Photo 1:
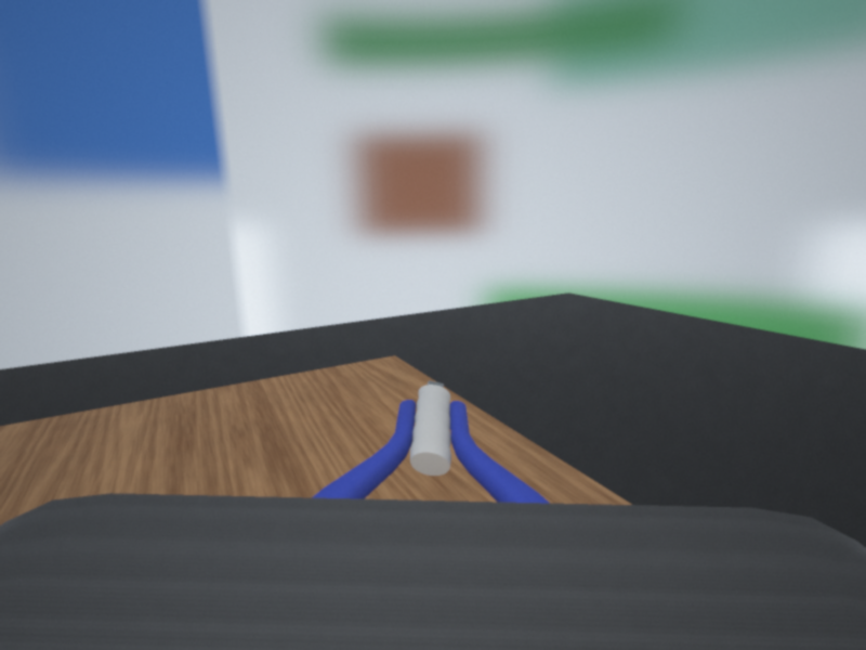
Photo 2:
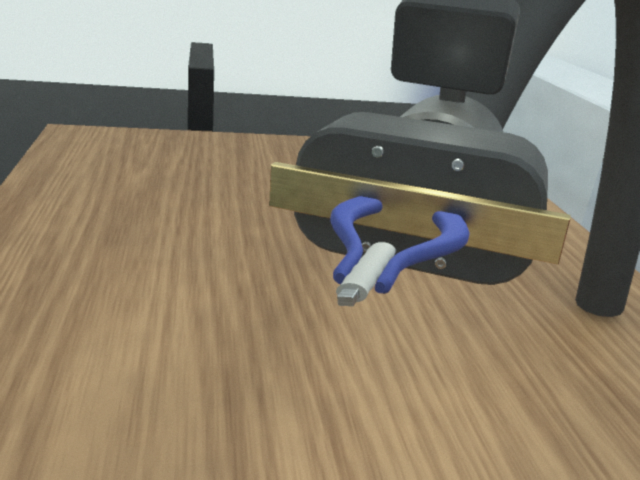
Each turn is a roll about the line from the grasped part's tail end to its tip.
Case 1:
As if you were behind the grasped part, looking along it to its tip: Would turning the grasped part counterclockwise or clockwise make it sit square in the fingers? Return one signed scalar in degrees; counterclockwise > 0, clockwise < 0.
+11.7
